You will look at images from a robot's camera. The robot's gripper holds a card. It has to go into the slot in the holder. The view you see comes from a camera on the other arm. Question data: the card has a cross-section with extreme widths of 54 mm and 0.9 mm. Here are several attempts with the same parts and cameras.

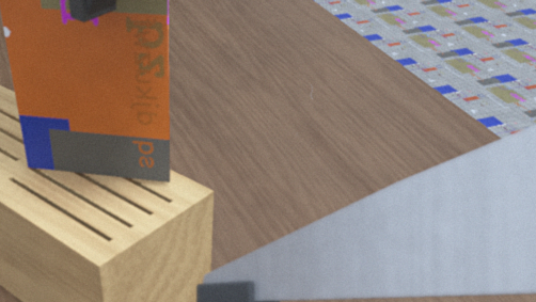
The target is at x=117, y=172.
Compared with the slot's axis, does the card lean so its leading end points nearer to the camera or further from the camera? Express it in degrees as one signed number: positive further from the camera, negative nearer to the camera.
-3

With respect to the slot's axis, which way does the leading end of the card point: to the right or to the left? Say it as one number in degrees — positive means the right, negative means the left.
-1

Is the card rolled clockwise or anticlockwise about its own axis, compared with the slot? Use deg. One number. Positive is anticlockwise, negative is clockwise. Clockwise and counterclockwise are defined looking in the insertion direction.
30

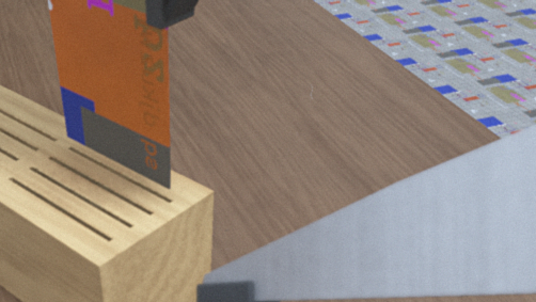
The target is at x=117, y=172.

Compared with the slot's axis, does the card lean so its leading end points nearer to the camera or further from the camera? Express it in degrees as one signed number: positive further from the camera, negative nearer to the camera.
0

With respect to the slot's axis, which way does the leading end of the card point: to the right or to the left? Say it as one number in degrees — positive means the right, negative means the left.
0

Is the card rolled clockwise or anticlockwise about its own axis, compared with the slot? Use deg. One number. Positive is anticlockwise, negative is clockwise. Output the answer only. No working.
0

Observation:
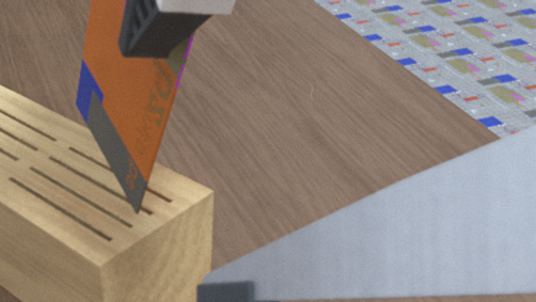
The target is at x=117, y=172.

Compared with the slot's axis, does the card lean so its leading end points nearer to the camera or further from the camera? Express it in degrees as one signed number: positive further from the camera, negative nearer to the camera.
15

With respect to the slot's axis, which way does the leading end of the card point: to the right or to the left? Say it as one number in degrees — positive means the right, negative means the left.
-13

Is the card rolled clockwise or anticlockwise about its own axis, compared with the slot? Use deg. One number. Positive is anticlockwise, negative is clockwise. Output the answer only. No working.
-18

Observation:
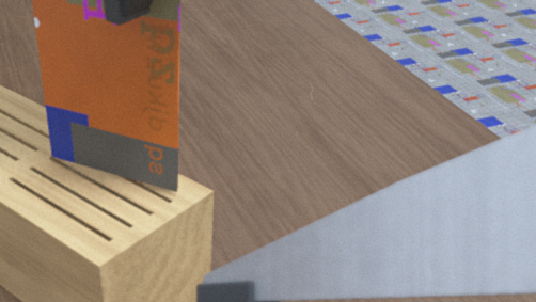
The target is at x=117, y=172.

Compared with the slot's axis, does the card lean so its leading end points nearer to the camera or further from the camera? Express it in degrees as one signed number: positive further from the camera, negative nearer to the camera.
-4

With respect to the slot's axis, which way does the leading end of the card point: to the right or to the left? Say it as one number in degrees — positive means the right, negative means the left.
-2

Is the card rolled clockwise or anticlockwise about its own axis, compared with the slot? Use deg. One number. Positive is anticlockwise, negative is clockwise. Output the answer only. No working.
14

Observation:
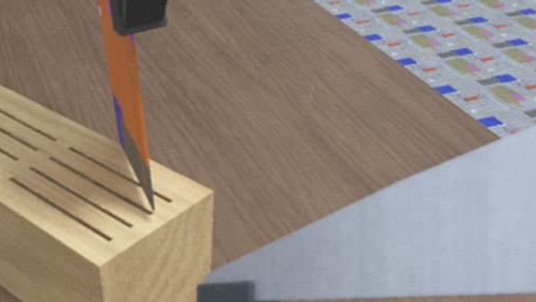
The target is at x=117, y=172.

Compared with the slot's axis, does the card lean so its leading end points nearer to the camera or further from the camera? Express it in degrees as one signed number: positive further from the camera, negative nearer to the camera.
-5

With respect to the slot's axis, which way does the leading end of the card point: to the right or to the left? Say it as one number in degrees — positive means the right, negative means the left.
4

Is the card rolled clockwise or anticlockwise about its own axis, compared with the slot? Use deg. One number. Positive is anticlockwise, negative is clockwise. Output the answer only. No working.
-31

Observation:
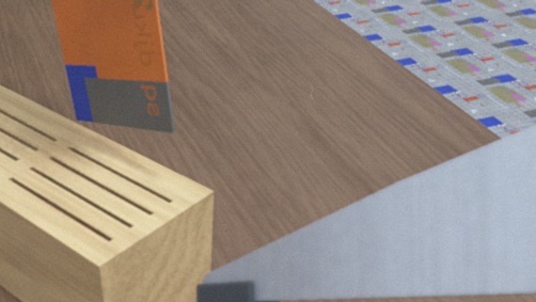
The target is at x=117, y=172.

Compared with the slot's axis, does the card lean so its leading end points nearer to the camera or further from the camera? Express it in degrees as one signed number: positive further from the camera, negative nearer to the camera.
-15

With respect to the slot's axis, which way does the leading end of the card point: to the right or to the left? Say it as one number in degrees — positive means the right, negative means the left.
6

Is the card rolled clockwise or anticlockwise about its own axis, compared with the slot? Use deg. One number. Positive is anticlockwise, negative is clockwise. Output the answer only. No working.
-1

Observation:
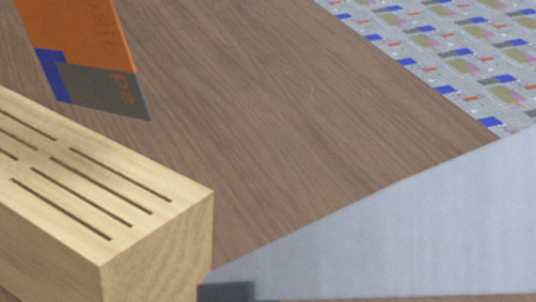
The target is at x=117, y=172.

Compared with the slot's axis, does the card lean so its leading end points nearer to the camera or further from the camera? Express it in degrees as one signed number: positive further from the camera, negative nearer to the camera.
-4

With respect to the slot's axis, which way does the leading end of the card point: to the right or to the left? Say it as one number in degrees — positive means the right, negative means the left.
15

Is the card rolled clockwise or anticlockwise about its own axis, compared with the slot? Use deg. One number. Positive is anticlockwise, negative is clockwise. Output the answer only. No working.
-2

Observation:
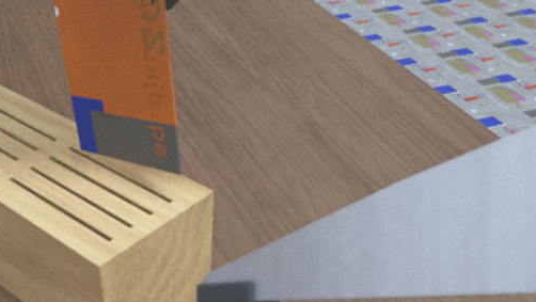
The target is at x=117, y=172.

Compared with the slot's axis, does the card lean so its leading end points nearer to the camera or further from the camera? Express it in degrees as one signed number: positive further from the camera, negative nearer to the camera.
-13

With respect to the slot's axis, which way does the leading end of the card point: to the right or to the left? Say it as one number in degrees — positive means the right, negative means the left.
4

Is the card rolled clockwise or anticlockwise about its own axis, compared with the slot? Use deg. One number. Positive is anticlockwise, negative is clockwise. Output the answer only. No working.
-2
